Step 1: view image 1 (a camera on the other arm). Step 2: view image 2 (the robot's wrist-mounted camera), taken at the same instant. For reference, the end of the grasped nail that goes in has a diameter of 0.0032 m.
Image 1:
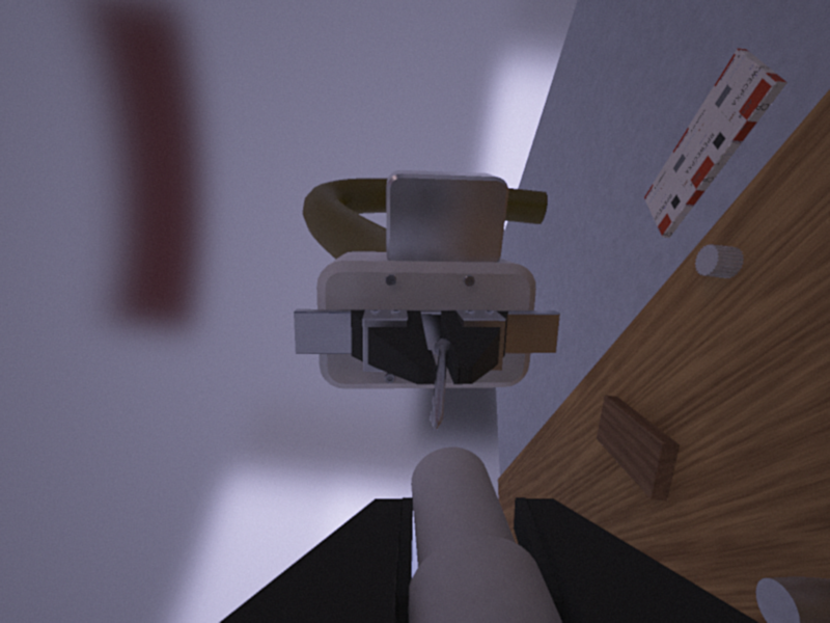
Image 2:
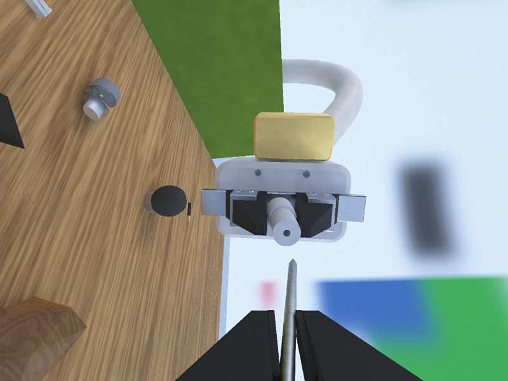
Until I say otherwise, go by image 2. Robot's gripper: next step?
Tilt the grasped nail's tail end 9° right and 5° away from the camera, pivoting on its tip. Shift the grasped nail 1 mm right and 2 mm toward the camera. Then guide it straight in.

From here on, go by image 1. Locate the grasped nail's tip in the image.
(435, 429)

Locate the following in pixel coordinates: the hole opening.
(449, 482)

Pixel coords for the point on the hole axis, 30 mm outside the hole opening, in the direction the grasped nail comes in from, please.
(431, 403)

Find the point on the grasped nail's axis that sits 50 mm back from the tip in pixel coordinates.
(443, 352)

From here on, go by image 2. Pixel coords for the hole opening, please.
(286, 233)

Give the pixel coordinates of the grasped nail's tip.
(293, 259)

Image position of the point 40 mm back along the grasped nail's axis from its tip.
(288, 338)

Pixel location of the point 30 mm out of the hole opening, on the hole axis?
(296, 265)

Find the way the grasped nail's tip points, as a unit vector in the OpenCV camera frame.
[0.17, -0.16, 0.97]

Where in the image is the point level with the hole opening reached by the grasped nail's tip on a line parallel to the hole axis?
(286, 237)

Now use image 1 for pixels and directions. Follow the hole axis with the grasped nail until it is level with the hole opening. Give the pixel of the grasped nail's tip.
(449, 492)
